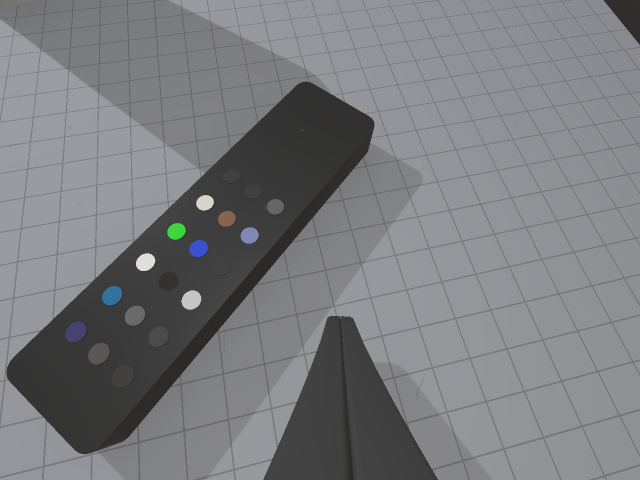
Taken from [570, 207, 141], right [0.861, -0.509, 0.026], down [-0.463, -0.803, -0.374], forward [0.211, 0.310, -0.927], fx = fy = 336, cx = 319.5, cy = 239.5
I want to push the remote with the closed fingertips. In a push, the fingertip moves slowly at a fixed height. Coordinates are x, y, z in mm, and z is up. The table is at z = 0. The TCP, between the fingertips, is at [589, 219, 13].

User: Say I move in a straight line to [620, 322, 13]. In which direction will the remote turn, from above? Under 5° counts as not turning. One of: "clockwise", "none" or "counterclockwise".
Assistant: counterclockwise

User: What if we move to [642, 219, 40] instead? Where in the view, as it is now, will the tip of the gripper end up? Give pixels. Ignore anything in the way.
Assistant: [481, 225]
